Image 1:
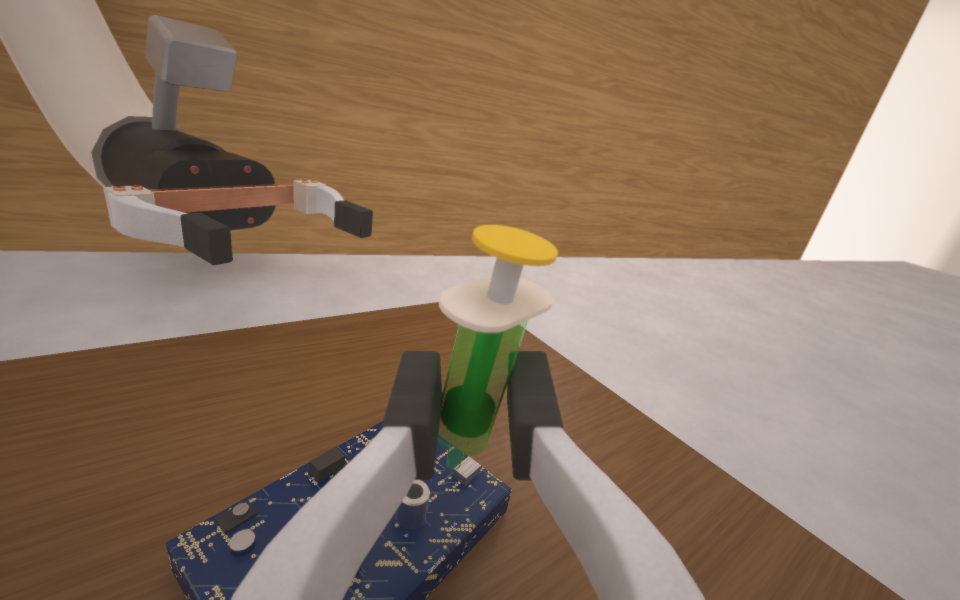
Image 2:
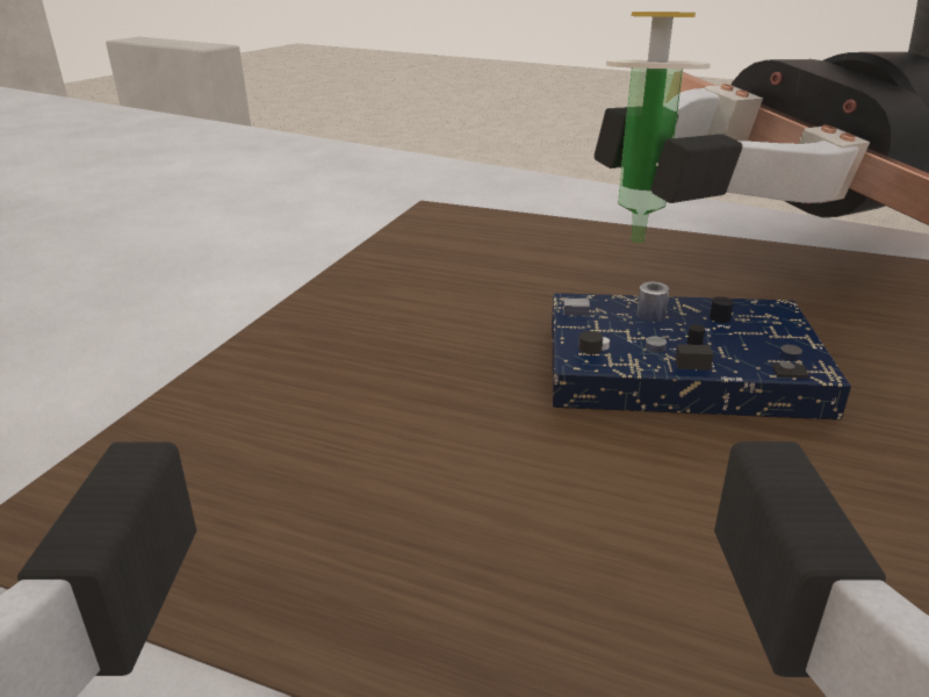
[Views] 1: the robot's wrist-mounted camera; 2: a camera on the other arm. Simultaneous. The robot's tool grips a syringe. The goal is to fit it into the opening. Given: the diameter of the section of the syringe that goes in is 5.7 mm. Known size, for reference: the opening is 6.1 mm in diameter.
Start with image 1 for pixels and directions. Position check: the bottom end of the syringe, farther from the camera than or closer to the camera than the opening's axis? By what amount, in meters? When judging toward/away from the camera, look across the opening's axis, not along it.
closer, 0.0001 m
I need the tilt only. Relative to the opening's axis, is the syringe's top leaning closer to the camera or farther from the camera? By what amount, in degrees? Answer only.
closer, 4°
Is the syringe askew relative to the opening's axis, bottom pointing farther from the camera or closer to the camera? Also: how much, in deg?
farther, 4°
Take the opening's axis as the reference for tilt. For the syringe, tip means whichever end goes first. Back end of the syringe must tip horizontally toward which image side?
Left
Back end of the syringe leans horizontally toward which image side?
Right
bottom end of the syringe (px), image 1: [453, 464]
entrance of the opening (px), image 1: [414, 491]
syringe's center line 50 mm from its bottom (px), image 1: [489, 333]
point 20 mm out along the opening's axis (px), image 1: [420, 444]
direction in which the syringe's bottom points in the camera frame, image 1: [-0.22, 0.86, 0.46]
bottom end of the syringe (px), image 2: [637, 241]
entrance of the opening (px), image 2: [654, 287]
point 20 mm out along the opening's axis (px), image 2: [661, 234]
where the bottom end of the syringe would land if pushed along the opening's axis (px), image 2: [633, 276]
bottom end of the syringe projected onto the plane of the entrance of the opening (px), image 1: [447, 495]
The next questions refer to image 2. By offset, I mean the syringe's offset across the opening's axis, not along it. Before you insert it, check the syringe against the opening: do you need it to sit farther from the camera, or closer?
Closer
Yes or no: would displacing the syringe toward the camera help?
Yes
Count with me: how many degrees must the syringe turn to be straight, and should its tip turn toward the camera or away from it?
5 degrees, away from the camera.
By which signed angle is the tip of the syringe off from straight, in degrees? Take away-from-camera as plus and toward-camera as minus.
-5°
